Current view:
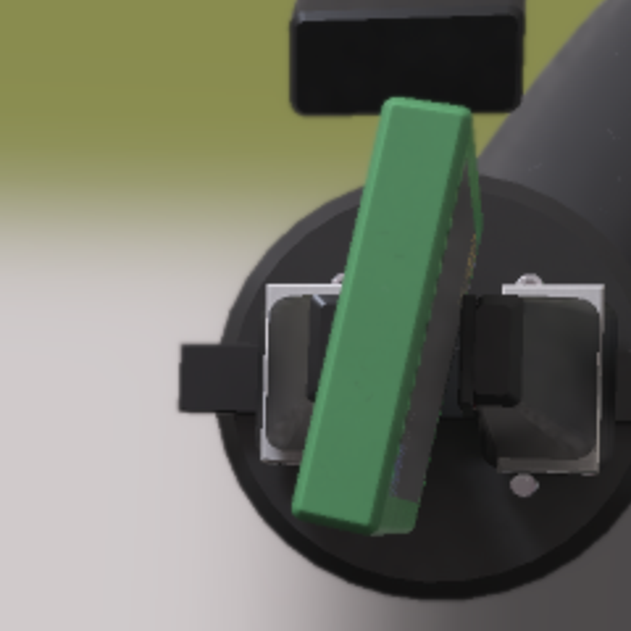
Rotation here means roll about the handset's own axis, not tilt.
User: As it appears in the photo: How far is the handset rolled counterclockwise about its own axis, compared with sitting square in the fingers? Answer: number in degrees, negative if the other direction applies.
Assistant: -10
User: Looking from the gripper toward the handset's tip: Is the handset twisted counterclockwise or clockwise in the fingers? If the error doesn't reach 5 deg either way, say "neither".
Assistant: Counterclockwise
